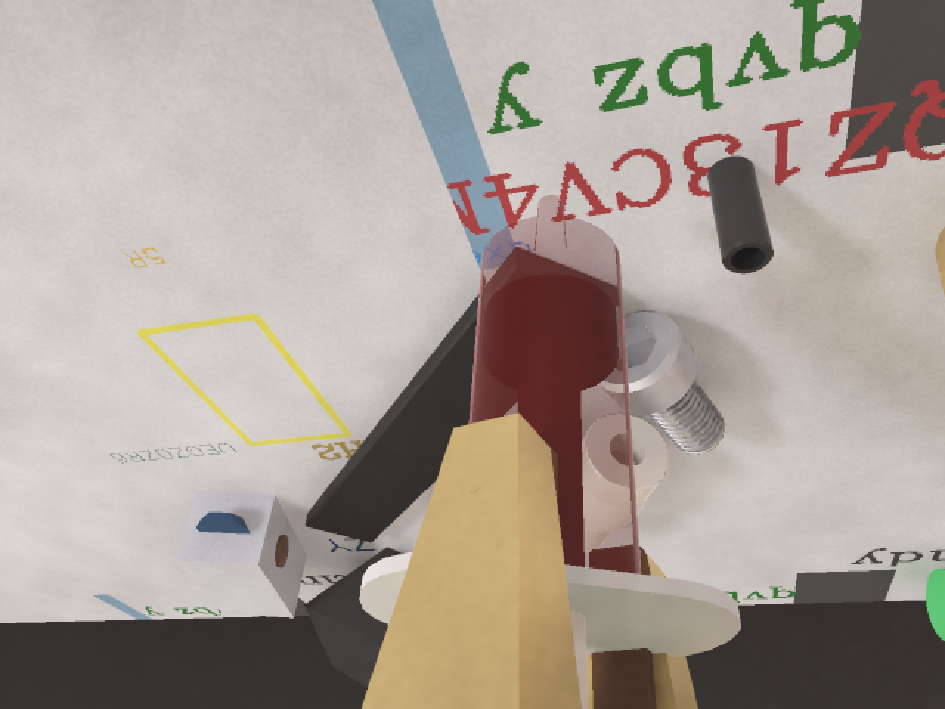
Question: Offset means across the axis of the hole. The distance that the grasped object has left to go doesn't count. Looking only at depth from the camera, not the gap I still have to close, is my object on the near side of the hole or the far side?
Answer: It's on the near side.

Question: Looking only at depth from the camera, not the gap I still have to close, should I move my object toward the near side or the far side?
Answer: Toward the far side.

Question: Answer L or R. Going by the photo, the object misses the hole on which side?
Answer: L

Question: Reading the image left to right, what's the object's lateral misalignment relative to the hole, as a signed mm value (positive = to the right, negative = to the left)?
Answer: -26 mm
